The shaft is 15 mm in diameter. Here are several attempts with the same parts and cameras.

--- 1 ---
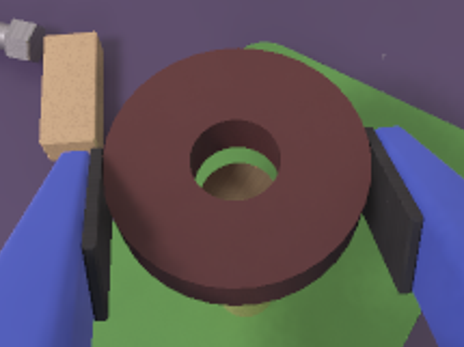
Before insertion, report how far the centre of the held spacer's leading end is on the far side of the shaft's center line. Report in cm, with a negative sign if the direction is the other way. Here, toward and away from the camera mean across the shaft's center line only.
0.0
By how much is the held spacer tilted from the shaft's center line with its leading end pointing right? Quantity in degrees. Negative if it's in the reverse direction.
0
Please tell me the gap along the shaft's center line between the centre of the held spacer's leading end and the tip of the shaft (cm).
0.6 cm

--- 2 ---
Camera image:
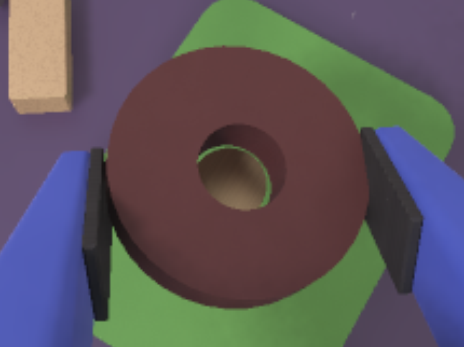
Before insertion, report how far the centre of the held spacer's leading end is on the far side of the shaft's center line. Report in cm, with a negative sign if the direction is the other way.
-0.3
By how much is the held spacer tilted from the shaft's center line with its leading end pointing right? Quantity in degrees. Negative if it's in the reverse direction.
-9
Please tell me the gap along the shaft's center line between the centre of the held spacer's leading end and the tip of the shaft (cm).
0.8 cm

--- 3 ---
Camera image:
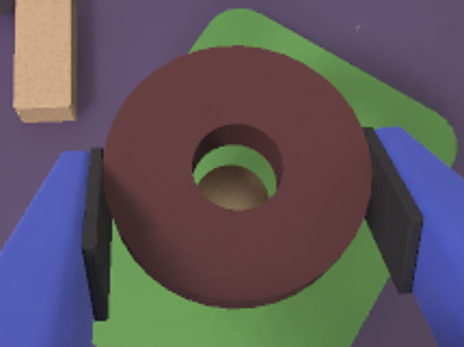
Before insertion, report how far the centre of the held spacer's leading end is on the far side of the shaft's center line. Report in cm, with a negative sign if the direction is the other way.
0.0
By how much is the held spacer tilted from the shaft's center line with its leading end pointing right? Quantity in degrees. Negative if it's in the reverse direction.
0
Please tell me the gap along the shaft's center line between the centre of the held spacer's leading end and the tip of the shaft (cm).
1.0 cm

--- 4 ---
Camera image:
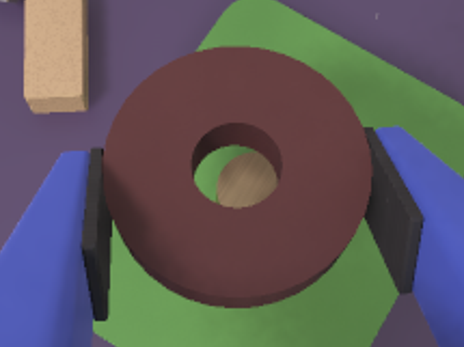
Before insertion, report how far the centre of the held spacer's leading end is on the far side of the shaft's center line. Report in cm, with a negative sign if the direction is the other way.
-0.1
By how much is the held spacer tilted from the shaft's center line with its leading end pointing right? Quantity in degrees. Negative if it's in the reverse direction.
2
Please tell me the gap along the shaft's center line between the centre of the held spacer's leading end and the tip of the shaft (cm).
0.4 cm
